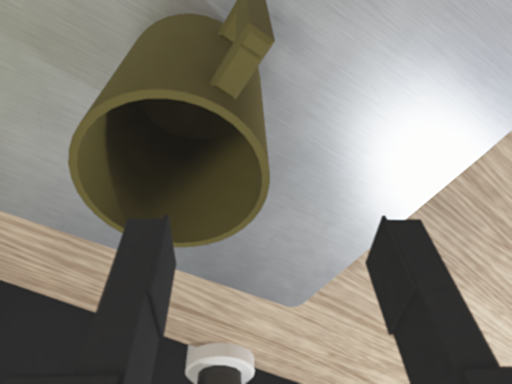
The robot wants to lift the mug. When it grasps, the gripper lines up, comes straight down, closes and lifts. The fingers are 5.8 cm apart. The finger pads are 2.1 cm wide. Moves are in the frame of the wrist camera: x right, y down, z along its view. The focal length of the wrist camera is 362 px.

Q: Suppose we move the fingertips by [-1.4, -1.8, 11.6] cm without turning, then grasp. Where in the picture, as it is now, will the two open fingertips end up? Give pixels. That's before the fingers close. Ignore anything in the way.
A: [194, 184] and [289, 185]

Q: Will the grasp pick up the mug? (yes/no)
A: no

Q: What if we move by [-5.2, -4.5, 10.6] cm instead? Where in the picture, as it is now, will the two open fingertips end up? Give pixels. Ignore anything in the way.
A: [125, 137] and [226, 138]
